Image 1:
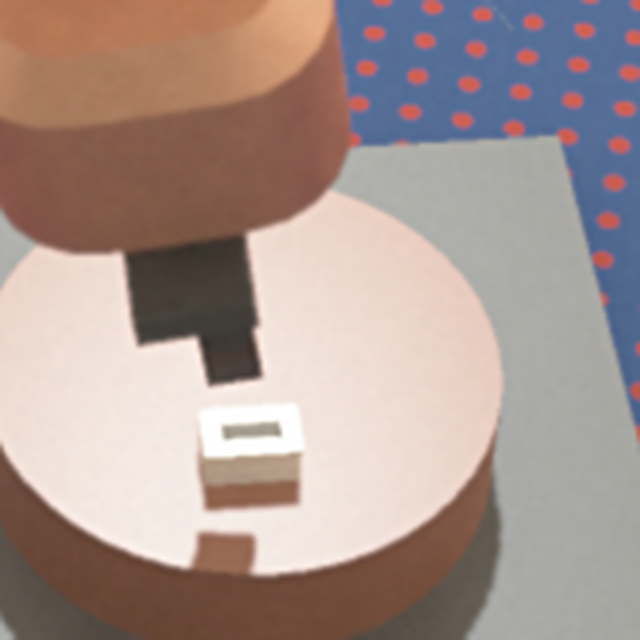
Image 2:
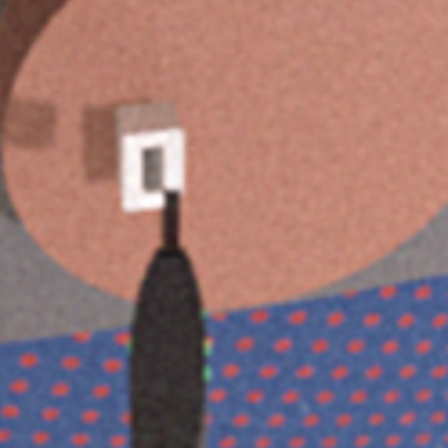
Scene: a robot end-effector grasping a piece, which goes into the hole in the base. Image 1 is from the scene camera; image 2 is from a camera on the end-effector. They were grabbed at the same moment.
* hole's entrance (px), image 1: (251, 430)
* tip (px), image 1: (234, 376)
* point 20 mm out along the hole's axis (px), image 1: (257, 331)
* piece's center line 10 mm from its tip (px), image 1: (227, 340)
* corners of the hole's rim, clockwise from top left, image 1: (218, 423), (280, 419), (283, 437), (221, 441)
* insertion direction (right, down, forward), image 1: [-0.01, 0.76, 0.65]
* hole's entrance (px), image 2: (153, 171)
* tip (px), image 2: (172, 213)
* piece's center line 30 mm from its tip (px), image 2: (168, 376)
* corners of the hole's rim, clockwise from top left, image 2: (141, 148), (165, 145), (164, 193), (142, 195)
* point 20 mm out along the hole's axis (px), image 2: (185, 279)
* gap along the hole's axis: 11.0 mm
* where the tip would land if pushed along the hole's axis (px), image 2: (154, 156)
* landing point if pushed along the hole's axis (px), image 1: (231, 430)
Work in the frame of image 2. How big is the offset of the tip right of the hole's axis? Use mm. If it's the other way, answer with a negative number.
0.7
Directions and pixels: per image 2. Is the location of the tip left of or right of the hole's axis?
right
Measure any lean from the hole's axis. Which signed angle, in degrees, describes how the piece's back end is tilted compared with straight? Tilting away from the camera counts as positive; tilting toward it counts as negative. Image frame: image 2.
-12°
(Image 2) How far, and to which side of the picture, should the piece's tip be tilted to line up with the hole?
10° to the left
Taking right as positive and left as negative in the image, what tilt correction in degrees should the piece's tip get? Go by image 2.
-10°
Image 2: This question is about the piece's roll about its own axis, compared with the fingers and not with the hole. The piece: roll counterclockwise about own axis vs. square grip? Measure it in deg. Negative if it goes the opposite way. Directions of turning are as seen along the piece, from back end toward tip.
0
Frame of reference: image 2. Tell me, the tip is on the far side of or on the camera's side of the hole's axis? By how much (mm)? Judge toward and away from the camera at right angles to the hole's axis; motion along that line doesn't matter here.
camera's side, 2.5 mm
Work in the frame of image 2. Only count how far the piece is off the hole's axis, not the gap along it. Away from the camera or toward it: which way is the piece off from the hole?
toward
